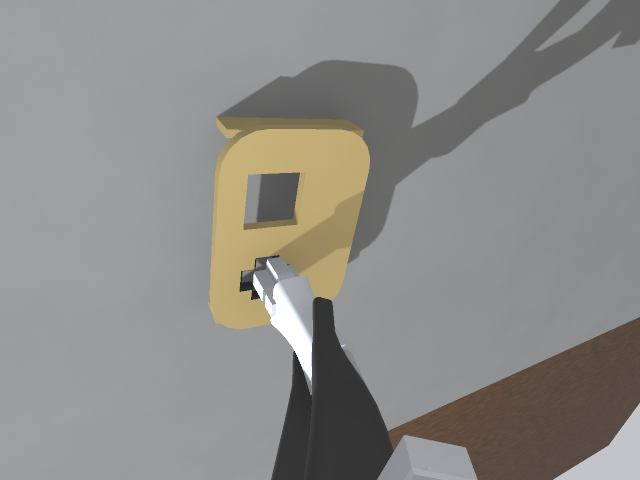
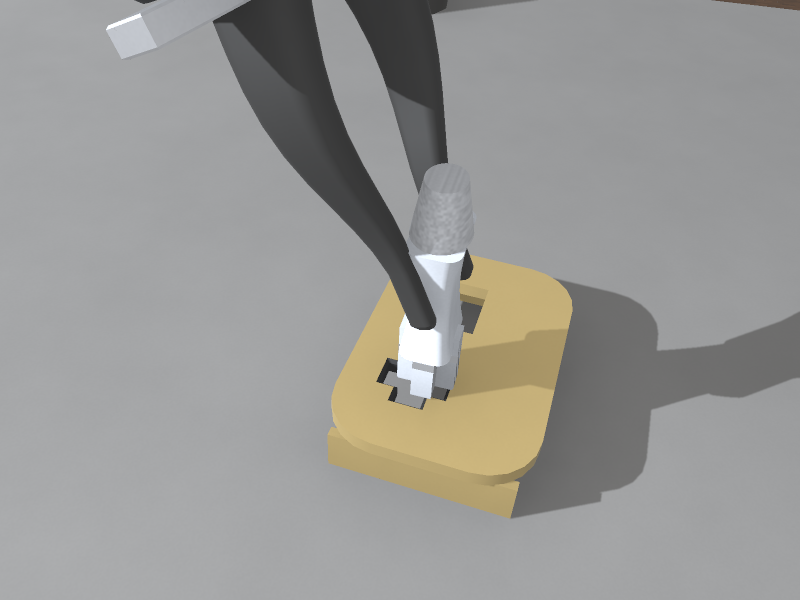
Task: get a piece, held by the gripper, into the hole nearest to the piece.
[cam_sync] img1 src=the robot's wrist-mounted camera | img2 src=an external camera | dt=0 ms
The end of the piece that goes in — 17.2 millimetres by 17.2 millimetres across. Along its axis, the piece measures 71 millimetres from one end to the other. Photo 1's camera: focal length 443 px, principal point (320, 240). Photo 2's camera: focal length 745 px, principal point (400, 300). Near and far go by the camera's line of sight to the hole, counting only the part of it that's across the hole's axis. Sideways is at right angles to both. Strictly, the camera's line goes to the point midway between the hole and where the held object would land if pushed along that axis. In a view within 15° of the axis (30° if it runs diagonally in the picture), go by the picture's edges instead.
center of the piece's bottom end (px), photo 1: (272, 273)
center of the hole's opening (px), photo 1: (265, 277)
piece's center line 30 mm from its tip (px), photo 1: (301, 321)
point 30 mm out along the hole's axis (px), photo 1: (293, 325)
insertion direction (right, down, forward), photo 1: [-0.45, -0.52, 0.73]
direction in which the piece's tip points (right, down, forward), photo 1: [-0.44, -0.53, 0.72]
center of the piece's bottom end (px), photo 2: (427, 376)
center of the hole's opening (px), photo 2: (415, 378)
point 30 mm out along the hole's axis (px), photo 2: (422, 305)
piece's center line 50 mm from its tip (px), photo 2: (440, 246)
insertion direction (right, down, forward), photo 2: [-0.05, 0.74, 0.67]
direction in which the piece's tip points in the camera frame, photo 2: [-0.04, 0.73, 0.68]
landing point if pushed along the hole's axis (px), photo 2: (427, 377)
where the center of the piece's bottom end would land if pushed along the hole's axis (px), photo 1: (272, 273)
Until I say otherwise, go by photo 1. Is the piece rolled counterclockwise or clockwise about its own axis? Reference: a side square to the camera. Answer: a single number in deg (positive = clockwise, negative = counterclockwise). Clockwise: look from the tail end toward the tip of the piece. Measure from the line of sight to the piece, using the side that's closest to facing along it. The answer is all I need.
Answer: 28
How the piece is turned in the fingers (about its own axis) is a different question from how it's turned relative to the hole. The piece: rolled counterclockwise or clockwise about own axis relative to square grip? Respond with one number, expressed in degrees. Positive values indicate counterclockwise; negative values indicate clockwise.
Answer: 12
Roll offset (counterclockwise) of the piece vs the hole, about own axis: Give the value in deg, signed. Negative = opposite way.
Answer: 3
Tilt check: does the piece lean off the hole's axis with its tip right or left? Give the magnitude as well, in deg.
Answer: 0°
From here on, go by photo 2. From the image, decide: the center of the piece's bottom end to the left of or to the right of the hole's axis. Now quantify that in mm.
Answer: right, 3.3 mm
